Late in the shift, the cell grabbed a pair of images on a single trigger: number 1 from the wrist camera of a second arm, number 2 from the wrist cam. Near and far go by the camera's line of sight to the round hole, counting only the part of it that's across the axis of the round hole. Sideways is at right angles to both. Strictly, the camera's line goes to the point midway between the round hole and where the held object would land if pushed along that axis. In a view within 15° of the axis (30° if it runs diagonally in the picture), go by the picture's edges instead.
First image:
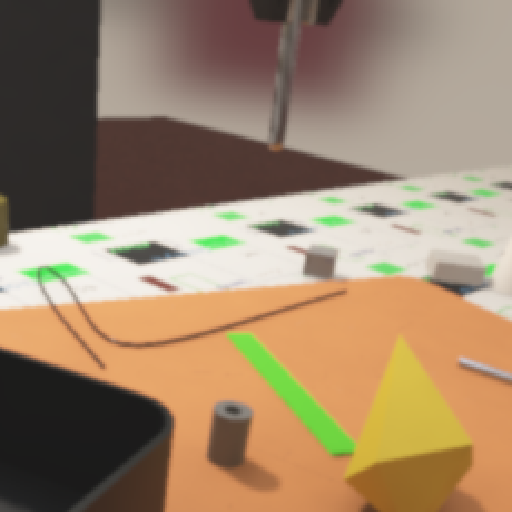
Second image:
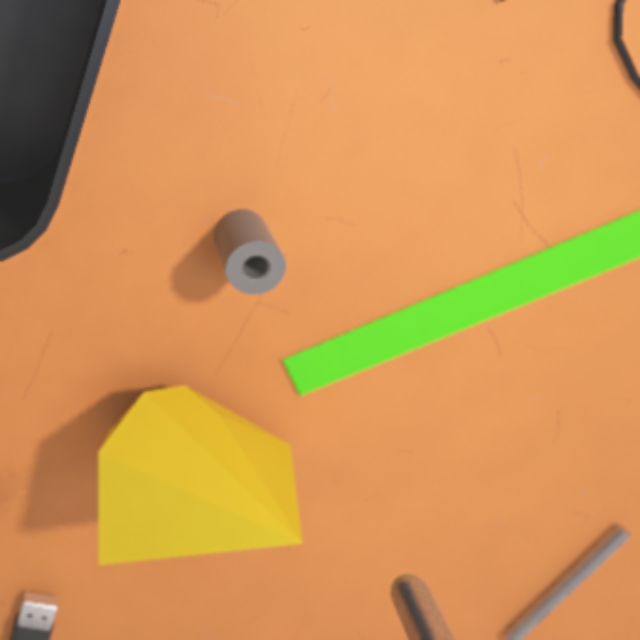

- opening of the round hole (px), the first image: x=233, y=409
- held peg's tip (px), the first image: x=275, y=150
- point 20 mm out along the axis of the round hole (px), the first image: x=241, y=360
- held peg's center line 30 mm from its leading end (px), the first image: x=290, y=32
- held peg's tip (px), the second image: x=403, y=579
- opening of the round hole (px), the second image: x=255, y=268
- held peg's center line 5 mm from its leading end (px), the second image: x=419, y=614
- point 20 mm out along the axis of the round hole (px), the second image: x=274, y=308
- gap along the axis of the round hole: 89.1 mm
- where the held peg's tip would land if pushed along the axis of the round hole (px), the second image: x=259, y=266
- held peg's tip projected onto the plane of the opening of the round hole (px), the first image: x=232, y=408

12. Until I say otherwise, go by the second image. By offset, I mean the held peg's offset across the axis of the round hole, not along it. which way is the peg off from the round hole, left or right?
right

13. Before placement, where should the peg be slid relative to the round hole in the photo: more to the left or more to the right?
It should be slid more to the left.

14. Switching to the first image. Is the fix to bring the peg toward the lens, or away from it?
Toward the lens, 0.8 mm.

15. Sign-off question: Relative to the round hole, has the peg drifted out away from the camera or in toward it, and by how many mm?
Out away from the camera, 0.8 mm

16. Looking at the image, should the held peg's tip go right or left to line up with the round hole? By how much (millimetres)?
right, 0.4 mm
